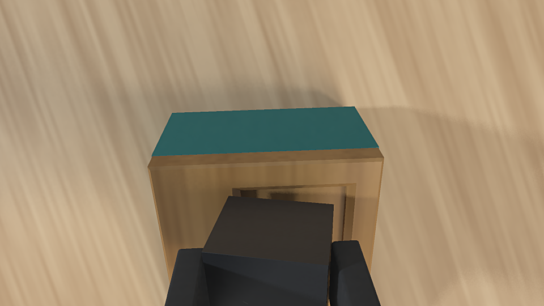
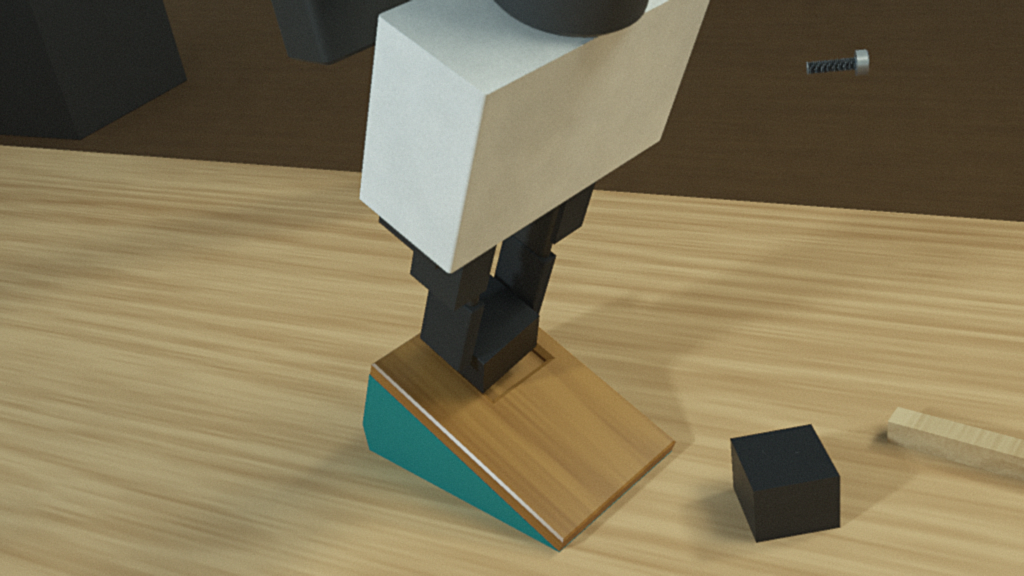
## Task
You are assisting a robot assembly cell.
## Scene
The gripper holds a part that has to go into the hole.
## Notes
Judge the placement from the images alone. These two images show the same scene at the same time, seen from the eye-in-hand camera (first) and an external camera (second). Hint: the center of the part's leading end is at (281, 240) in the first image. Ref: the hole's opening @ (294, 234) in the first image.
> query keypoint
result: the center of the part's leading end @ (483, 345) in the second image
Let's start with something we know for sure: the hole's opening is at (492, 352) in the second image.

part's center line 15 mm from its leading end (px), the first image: (271, 282)
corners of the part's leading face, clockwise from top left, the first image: (228, 195), (333, 204), (330, 282), (236, 272)
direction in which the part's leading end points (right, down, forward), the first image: [0.18, -0.48, 0.86]
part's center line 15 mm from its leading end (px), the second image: (483, 324)
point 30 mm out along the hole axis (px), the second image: (506, 297)
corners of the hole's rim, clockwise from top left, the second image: (436, 346), (491, 309), (547, 357), (493, 397)
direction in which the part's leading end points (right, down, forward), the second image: [-0.04, 0.54, 0.84]
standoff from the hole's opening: 5 mm
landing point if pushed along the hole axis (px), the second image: (481, 354)
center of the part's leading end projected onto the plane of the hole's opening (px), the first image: (280, 229)
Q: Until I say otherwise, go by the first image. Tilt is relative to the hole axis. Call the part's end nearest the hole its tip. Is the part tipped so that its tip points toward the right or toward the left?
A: Its tip points toward the right.
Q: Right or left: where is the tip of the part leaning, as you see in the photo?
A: right
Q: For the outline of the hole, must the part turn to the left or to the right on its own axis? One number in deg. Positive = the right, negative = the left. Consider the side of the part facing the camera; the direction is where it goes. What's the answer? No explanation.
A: +1
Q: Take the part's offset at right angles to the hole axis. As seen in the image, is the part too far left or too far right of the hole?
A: Too far left
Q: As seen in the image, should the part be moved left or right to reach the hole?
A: Right
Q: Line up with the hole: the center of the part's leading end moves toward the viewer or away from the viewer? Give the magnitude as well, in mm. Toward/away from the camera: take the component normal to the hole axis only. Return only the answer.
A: 2 mm away
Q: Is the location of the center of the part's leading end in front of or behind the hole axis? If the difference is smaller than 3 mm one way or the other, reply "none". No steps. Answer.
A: none
